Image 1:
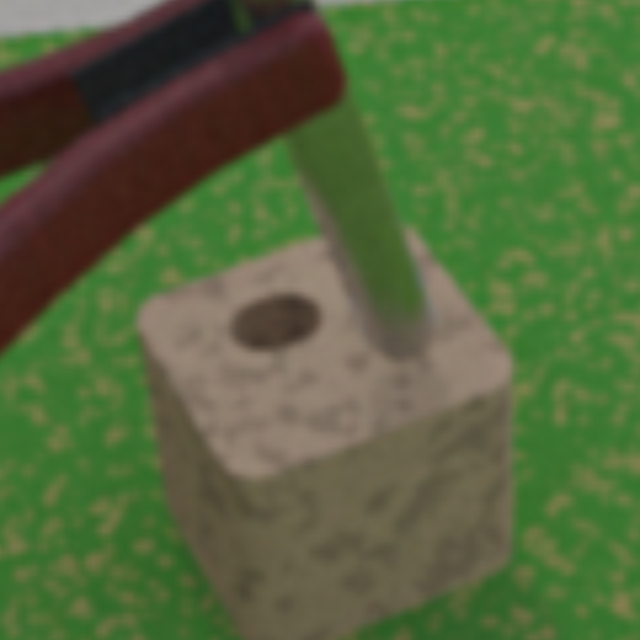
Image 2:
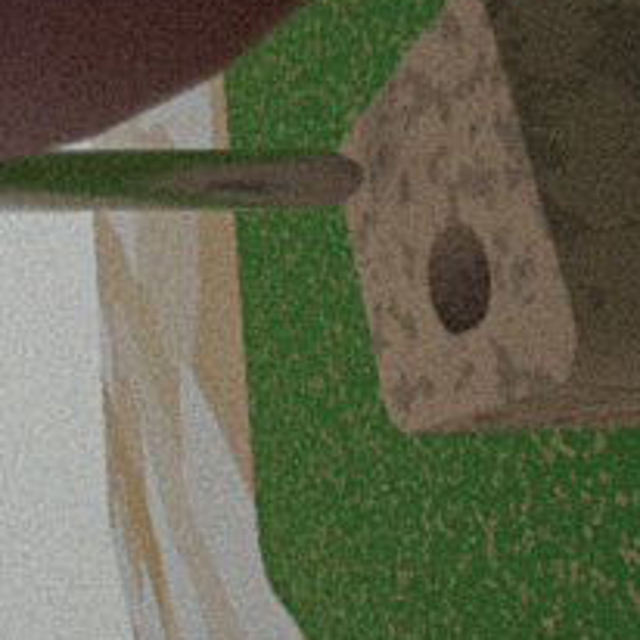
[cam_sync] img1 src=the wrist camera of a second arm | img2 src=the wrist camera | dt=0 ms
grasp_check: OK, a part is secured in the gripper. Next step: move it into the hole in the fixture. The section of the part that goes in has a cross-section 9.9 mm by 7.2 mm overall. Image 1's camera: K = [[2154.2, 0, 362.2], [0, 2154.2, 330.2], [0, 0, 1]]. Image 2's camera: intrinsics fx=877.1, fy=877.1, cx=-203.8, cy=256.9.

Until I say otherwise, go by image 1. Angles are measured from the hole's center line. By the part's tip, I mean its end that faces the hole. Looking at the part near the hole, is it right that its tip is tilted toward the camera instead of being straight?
No

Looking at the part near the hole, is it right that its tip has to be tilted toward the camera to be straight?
Yes

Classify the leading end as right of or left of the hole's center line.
right

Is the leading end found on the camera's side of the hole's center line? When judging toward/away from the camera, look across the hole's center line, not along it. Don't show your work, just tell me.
yes

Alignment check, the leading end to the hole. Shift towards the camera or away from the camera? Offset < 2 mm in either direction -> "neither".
away

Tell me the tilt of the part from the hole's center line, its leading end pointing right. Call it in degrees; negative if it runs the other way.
13

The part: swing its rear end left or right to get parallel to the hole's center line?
right

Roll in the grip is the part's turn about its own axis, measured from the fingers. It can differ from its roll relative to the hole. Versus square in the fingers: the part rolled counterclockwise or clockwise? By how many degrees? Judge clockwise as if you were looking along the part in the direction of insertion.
clockwise, 17°

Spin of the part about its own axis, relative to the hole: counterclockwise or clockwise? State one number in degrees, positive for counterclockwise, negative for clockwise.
-17

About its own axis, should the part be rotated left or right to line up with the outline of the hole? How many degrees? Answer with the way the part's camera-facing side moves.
right, 17°
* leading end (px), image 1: (408, 348)
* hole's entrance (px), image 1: (275, 322)
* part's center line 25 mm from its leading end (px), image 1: (358, 220)
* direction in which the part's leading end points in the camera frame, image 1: [0.26, 0.63, 0.73]
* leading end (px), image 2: (347, 179)
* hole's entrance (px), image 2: (456, 279)
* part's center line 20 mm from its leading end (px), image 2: (181, 180)
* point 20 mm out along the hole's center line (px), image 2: (241, 292)
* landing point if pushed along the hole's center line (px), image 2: (379, 176)
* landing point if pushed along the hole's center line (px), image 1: (409, 367)
